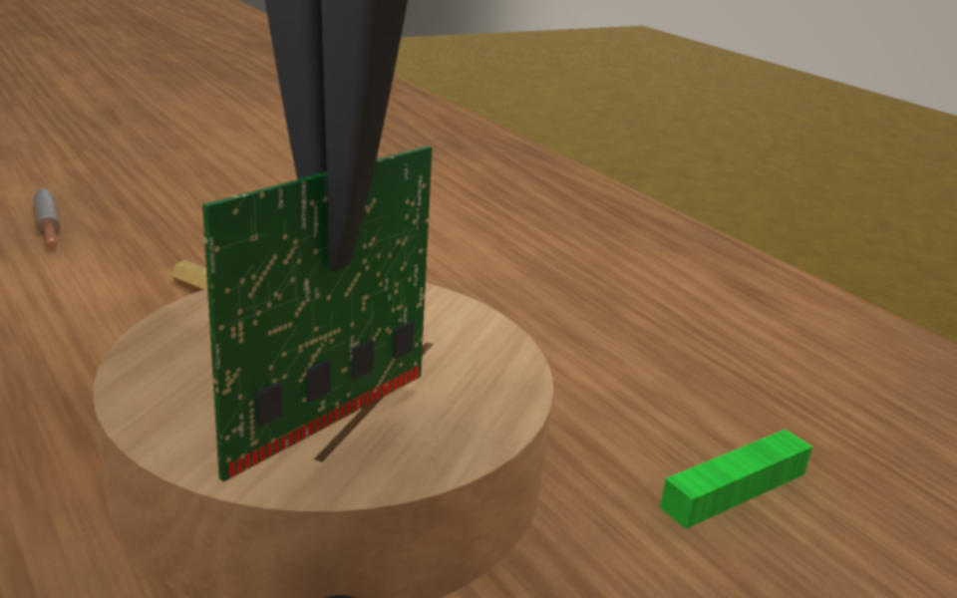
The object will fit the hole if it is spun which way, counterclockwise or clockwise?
counterclockwise
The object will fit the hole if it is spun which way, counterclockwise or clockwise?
counterclockwise
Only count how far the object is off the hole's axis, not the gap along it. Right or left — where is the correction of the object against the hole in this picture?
Right
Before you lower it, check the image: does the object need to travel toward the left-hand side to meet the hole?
No
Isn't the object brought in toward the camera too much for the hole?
Yes
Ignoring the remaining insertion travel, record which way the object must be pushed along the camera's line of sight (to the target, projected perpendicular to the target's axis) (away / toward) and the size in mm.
Away, 20.9 mm
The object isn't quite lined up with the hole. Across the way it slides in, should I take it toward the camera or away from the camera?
away
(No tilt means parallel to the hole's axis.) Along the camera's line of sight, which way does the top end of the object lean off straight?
Away from the camera
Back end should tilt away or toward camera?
toward
